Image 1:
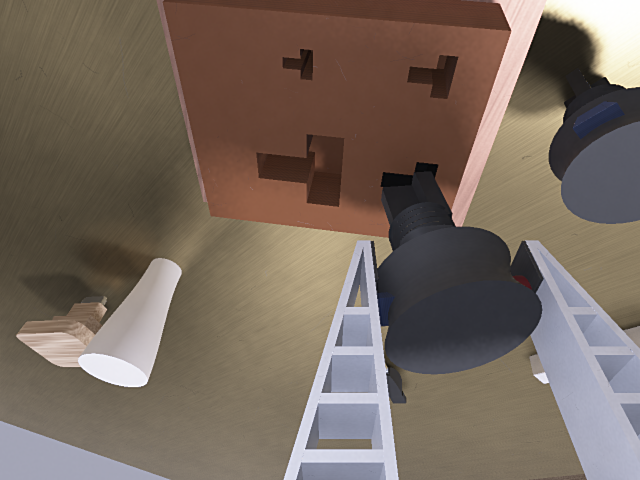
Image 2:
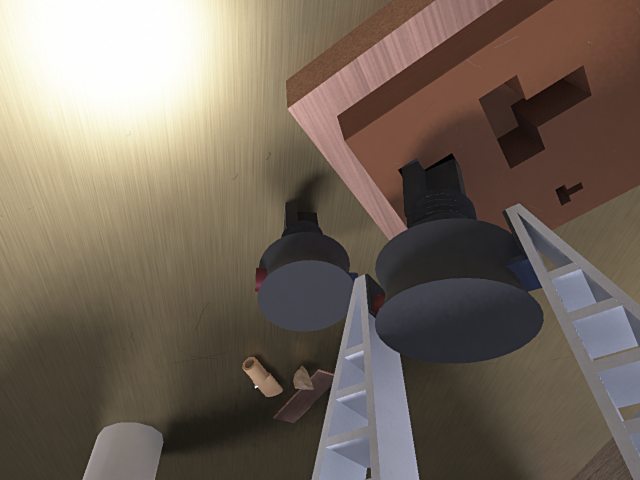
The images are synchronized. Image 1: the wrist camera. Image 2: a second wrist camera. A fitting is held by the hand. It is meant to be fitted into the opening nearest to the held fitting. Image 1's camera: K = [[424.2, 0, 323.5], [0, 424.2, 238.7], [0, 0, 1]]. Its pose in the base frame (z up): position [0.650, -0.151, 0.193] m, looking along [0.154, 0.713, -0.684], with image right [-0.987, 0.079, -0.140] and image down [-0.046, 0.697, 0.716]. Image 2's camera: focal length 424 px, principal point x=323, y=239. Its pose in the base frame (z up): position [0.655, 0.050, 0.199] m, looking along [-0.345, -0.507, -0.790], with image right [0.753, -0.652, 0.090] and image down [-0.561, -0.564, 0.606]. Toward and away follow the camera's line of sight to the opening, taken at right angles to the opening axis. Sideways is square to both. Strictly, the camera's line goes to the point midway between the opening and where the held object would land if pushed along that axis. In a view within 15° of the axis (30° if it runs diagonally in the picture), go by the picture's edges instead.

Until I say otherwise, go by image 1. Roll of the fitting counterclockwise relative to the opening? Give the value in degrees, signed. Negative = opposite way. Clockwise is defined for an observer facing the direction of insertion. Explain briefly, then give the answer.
Across its tip, its midline runs from x=382, y=192 to x=425, y=189
Matched to the opening, that would run from x=382, y=192 to x=425, y=190
So it's rolled about 2° counterclockwise
Final answer: 2

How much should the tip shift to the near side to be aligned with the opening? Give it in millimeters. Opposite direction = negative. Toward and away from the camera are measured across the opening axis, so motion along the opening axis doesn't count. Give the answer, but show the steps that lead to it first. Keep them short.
Image 1: tip at x=404, y=191, opening at x=407, y=182
Image 2: tip at x=434, y=173, opening at x=432, y=174
Let g be the gap along the axis, d the offset away from image 1's camera, and s the offset to the right in image 1
s ≈ -1.2 mm
In image 1 it looks 3.4 mm out along the axis: 0.62 g + 0.79 d = 3.4
In image 2 it looks 0.2 mm out along the axis: 0.57 g - 0.81 d + 0.13 s = 0.2
Solving: g = 3.2 mm, d = 1.8 mm
Final answer: 1.8

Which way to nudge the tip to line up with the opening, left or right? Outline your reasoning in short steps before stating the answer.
Tip at x=404, y=191, opening at x=407, y=182
Gap along the axis ≈ 3.2 mm
Pushed straight in, it lands at x=404, y=186
Its miss has a component of 3.1 px left
Scale that way ≈ 2.59 px/mm
Offset = 3.1 / 2.59 = 1.2 mm
Final answer: right

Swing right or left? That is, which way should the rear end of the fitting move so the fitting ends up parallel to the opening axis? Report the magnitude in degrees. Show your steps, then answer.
Tip at x=404, y=191
50 mm back along its center line: x=444, y=290
If it were straight, that would be at x=402, y=294
The difference has a component of 42.4 px right
At about 3.35 px/mm, that's 42.4 / 3.35 = 12.7 mm
Its rear end leans asin(12.7 / 50) = 15° that way, so its tip points left
Final answer: left, 15°
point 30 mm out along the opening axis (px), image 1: x=406, y=237
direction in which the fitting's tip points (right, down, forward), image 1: [-0.11, -0.69, 0.72]
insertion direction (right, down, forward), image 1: [0.14, -0.72, 0.68]
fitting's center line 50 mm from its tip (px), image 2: x=449, y=281
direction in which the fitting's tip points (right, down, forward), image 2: [0.09, -0.74, 0.66]
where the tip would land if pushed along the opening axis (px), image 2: x=432, y=169
